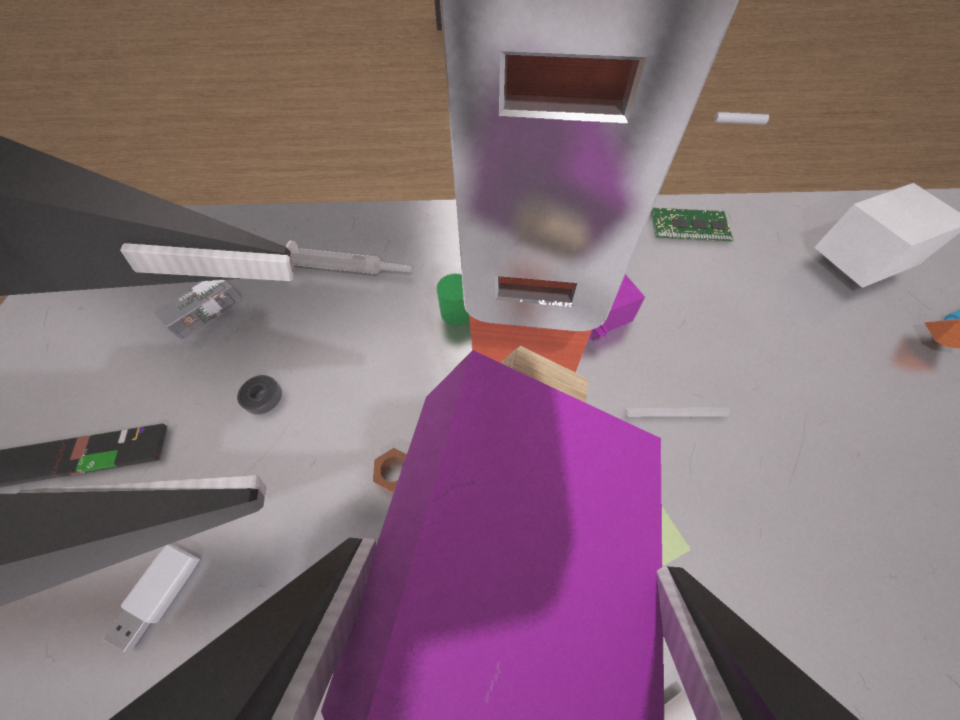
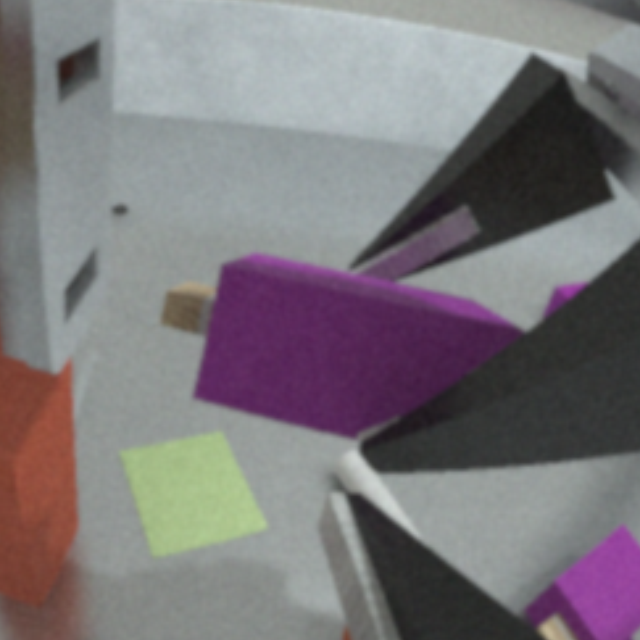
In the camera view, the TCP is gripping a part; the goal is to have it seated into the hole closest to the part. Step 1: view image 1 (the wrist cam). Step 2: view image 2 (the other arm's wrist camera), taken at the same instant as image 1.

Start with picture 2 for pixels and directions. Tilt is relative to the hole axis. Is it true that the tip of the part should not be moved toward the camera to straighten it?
No
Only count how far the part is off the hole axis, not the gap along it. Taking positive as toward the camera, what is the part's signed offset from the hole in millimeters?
-4.5 mm
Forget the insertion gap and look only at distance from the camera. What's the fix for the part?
Move it toward the camera.
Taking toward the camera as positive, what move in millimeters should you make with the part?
4.5 mm
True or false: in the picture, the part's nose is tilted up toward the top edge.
True
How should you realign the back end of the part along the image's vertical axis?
Tilt it up
